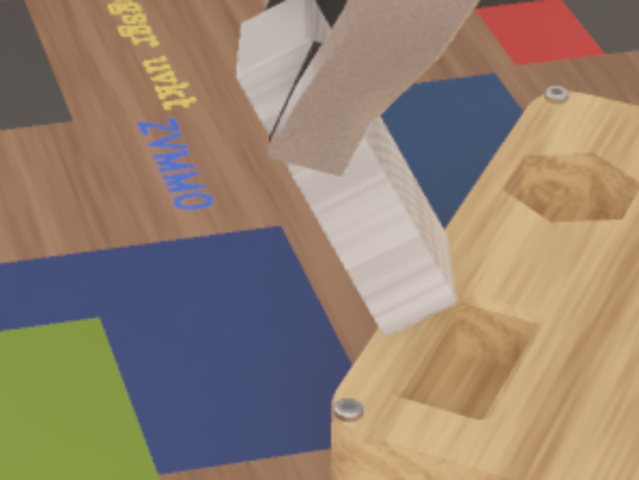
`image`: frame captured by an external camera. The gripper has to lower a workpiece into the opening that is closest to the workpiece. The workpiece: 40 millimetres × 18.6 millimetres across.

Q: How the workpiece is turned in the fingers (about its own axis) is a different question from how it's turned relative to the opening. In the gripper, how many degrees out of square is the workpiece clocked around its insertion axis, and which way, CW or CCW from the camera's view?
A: 9° CCW
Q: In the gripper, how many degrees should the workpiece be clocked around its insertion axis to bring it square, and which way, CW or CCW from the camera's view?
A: 9° CW
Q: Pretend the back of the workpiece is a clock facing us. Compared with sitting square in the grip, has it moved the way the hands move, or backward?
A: It has moved backward, 9°.
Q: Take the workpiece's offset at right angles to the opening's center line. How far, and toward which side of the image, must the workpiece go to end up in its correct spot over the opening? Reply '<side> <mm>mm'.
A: right 12.9mm
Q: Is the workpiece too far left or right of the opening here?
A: left
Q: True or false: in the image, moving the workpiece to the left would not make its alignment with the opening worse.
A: False
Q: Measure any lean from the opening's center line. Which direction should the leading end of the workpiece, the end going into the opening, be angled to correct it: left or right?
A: left
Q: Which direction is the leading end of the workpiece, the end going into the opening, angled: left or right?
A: right
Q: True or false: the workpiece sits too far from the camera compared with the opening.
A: True
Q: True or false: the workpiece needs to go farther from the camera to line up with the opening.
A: False
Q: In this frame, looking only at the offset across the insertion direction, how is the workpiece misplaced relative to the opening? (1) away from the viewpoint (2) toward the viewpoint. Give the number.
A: 1
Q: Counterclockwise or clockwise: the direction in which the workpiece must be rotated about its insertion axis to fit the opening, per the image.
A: clockwise
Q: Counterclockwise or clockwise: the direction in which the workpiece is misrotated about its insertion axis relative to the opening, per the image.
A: counterclockwise
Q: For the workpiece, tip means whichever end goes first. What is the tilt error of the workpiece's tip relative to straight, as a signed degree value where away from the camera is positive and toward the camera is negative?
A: -10°
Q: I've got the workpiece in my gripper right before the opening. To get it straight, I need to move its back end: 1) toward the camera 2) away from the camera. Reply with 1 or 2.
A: 1
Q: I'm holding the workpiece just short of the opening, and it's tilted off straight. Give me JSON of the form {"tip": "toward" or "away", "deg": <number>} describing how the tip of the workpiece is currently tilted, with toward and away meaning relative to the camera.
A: {"tip": "toward", "deg": 10}
